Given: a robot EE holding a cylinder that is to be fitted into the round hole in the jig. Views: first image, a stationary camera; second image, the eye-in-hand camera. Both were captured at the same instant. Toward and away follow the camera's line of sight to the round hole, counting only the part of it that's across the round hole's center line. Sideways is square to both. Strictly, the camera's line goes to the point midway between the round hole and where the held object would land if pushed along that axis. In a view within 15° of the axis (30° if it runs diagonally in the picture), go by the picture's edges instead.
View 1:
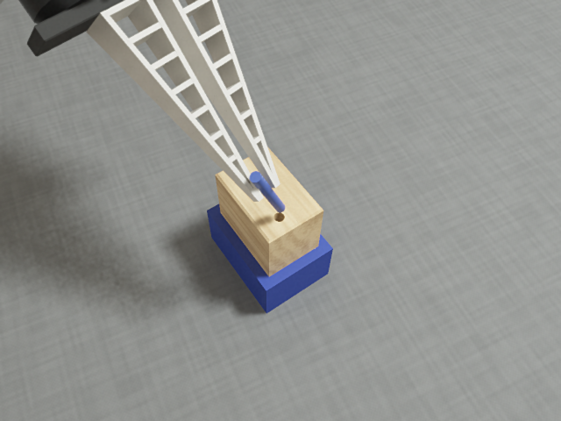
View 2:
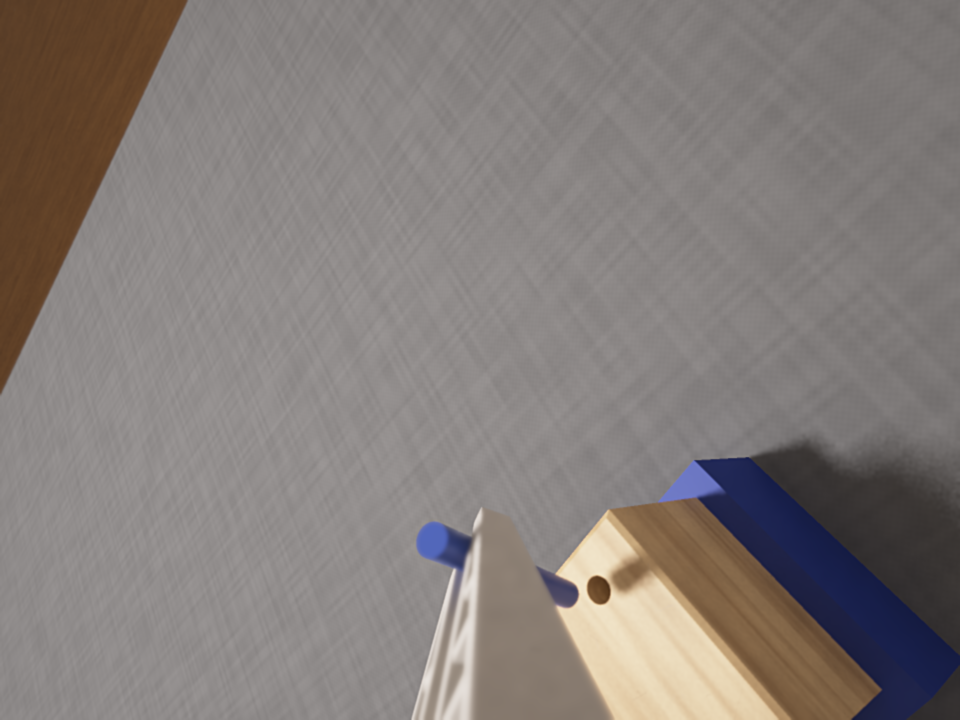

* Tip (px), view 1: (280, 207)
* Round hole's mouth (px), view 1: (279, 217)
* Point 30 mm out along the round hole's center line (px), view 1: (280, 183)
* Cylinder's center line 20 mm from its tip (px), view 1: (270, 195)
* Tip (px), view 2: (566, 594)
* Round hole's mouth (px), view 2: (598, 590)
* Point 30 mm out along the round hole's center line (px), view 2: (500, 617)
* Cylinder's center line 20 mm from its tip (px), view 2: (518, 575)
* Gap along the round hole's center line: 9.9 mm
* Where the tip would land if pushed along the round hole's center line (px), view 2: (595, 586)
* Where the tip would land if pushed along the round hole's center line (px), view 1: (280, 218)
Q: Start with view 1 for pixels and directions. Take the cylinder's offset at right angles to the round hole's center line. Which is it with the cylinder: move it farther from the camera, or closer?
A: Move it farther from the camera, 0.7 mm.
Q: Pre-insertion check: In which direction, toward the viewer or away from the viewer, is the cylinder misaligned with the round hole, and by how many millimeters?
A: Toward the viewer, 0.7 mm
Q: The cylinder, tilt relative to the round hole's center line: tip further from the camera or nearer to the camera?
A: Further
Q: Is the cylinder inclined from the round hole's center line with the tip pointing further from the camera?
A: Yes
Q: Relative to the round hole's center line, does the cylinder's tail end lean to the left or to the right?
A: Left
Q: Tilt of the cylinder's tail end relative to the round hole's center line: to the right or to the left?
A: Left
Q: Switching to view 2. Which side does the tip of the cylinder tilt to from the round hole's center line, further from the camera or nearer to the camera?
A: Further
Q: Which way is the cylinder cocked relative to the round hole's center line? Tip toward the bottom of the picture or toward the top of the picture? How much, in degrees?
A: 14° down
